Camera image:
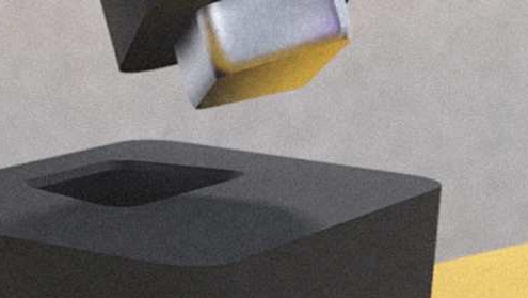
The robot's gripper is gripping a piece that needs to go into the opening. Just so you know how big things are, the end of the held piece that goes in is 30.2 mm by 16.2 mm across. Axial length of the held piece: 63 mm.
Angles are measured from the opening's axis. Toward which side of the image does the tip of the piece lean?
Right

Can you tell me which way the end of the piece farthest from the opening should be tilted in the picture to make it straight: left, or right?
Right

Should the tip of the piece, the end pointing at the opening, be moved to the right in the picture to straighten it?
No

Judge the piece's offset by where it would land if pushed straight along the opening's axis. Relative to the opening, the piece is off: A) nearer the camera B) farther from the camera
A

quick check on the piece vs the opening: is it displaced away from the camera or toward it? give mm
toward the camera, 9.3 mm

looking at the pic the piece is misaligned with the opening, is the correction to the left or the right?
to the left

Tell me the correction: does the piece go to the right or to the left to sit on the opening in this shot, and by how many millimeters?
To the left, 16.1 millimeters

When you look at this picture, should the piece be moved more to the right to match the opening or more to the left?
left

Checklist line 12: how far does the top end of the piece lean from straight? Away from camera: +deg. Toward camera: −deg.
16.7°

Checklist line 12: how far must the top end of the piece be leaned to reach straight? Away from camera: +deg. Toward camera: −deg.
-16.7°
